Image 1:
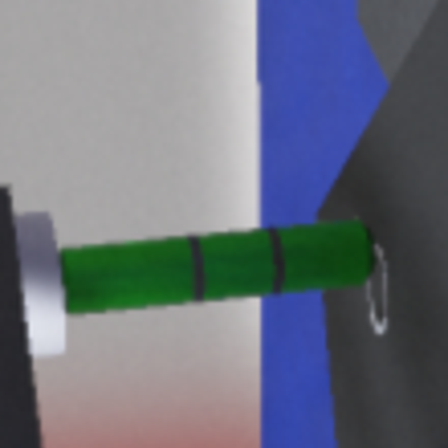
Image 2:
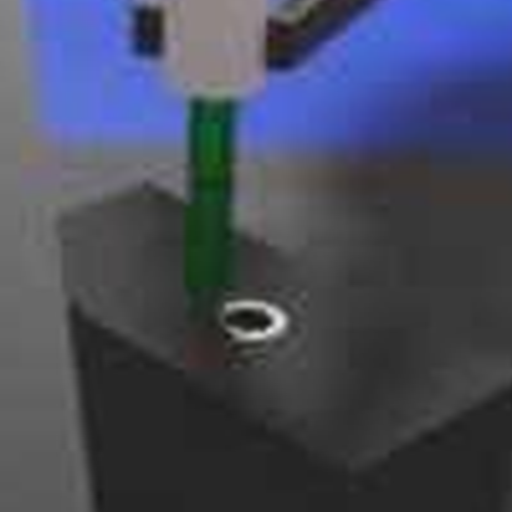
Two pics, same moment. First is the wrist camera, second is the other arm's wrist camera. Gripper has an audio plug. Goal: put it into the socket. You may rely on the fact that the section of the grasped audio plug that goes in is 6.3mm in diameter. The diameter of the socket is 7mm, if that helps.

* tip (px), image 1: (369, 251)
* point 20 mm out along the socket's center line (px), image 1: (175, 304)
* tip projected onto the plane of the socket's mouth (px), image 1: (387, 250)
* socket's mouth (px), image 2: (250, 319)

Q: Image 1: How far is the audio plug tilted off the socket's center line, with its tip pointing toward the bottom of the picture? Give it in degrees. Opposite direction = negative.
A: -2

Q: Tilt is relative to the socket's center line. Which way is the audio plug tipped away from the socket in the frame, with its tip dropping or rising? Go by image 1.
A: rising
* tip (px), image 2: (207, 296)
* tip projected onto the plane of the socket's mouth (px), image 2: (206, 308)

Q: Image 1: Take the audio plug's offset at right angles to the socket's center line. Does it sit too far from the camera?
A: No.
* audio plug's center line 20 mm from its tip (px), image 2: (211, 156)
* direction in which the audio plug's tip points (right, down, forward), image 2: [-0.01, 0.95, 0.31]
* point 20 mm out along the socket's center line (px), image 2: (260, 184)
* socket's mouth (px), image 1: (378, 289)

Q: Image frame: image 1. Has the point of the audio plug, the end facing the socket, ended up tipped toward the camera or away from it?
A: Away from it

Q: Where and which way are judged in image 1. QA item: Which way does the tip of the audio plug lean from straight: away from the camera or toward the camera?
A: The tip leans 5° away from the camera.
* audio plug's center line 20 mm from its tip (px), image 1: (161, 272)
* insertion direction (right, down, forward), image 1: [1.00, -0.08, 0.03]

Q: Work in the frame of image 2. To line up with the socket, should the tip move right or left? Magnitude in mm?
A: 6 mm right

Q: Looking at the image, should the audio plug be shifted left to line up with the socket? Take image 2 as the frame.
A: No
